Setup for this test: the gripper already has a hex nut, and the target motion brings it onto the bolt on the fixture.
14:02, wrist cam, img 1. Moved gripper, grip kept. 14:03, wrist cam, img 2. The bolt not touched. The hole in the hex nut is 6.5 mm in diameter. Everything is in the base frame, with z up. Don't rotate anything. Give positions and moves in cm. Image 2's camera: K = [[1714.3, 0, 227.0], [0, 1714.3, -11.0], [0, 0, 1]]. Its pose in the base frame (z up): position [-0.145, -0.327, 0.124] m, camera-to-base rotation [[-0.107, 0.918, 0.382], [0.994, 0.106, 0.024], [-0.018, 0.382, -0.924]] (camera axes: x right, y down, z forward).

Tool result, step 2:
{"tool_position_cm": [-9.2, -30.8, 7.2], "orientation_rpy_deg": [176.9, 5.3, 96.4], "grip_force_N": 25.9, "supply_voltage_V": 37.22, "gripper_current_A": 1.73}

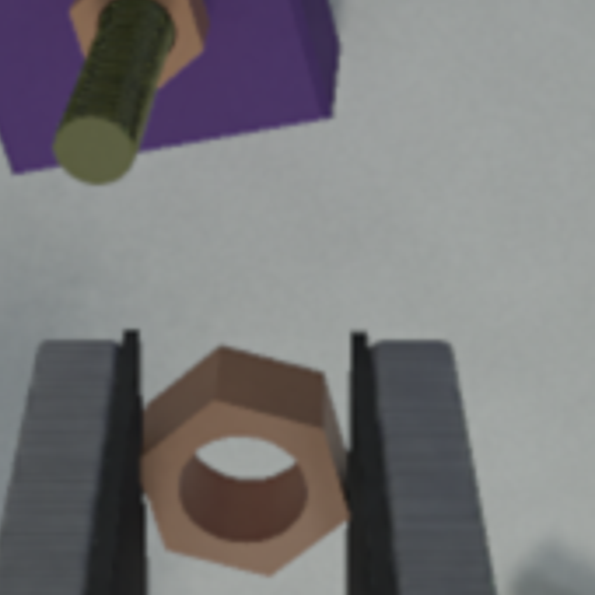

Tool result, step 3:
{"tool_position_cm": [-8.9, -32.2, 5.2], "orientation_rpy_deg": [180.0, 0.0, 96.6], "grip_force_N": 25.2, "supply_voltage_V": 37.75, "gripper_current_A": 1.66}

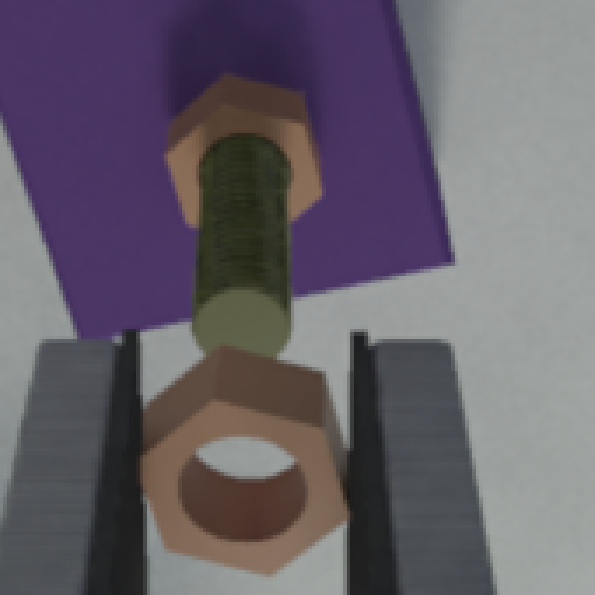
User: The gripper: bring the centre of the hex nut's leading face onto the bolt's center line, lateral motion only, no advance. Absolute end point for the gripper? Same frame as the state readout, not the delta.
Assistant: [-8.8, -32.2, 5.2]
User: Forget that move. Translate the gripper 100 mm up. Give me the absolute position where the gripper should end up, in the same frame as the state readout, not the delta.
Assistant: [-8.9, -32.2, 15.2]
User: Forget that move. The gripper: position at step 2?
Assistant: [-9.2, -30.8, 7.2]
